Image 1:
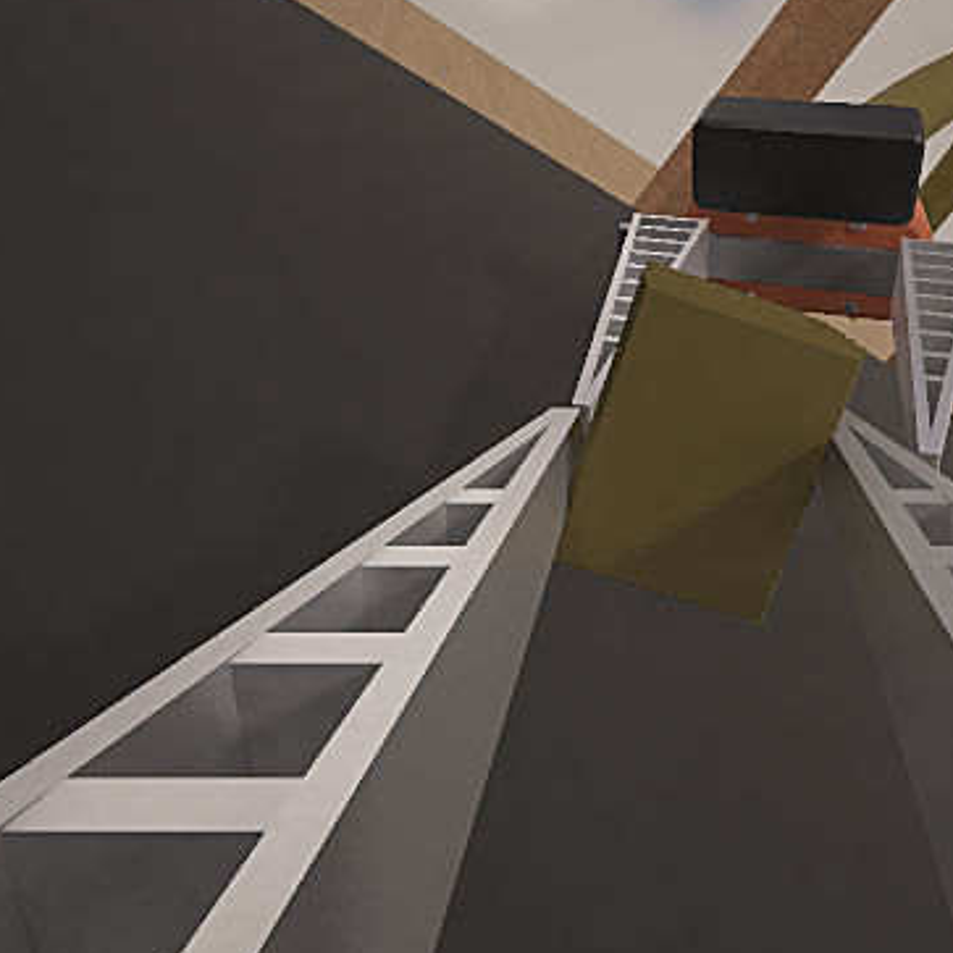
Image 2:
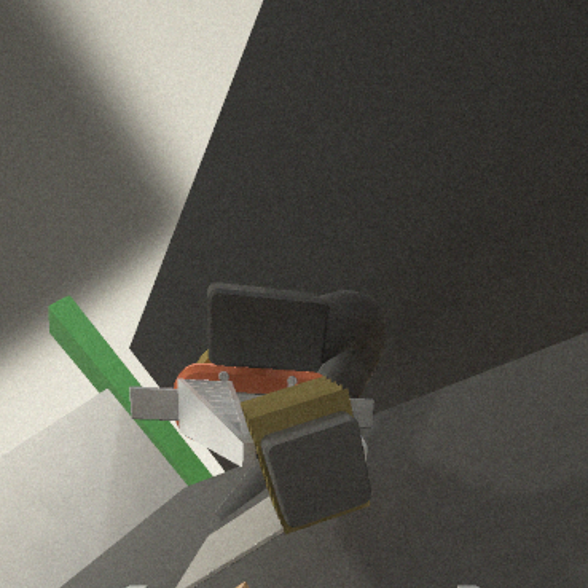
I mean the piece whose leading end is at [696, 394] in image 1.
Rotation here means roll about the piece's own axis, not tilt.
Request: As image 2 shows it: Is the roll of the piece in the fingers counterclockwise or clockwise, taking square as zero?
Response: Counterclockwise

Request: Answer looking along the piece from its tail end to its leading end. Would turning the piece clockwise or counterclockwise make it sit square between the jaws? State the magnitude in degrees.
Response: 19.5 deg counterclockwise

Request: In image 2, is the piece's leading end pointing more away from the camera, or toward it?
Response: Toward

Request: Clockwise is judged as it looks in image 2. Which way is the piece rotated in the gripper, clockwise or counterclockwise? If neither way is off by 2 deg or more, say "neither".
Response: Counterclockwise

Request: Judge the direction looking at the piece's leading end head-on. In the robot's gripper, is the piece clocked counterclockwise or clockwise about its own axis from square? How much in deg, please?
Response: 19.5 deg counterclockwise
